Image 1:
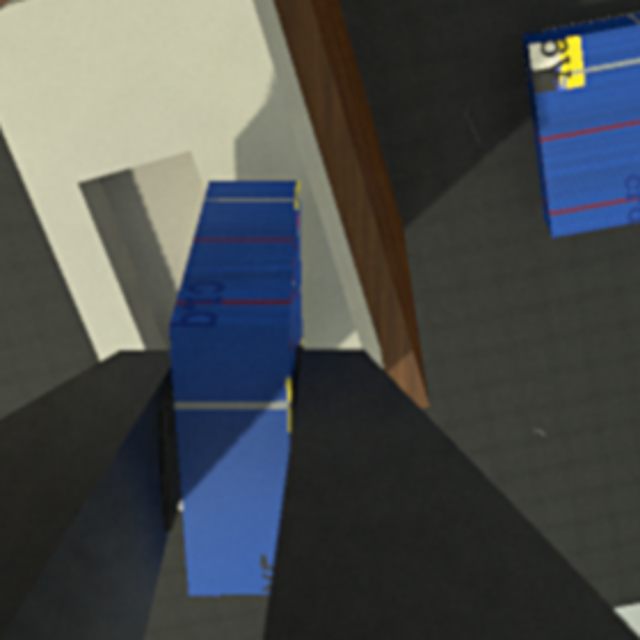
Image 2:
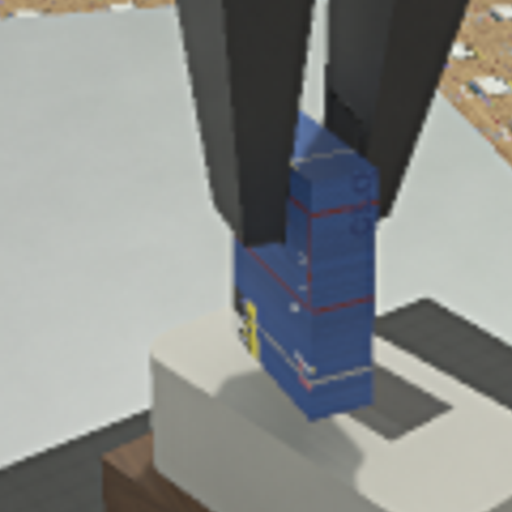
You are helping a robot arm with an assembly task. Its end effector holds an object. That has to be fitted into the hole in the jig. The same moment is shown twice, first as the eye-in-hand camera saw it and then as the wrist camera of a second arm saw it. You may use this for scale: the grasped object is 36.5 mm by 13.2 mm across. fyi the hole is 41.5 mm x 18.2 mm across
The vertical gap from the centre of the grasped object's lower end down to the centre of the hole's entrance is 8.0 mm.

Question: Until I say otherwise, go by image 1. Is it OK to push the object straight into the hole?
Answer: Not yet. Twist the object 16° counterclockwise, as seen from its rear end. Move the object 12.0 mm left and 5.2 mm away from the camera. Then guide it straight in.

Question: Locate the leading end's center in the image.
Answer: (258, 295)

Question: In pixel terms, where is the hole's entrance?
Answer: (180, 288)

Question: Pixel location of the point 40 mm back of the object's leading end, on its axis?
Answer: (241, 428)

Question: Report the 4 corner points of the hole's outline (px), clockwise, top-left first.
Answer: (77, 182), (190, 150), (274, 385), (170, 412)

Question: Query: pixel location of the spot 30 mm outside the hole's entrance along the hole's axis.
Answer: (155, 374)

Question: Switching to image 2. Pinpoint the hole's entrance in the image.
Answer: (352, 382)

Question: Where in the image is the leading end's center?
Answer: (300, 368)

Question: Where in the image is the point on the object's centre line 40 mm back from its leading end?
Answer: (300, 185)

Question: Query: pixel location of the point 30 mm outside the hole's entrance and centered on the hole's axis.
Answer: (355, 253)

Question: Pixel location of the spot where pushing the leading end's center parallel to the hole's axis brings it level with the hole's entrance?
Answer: (299, 402)

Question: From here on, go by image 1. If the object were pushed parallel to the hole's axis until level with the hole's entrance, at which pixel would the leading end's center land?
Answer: (261, 275)

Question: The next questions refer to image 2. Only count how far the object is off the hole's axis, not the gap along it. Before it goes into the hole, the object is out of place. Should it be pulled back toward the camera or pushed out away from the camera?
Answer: Pushed out
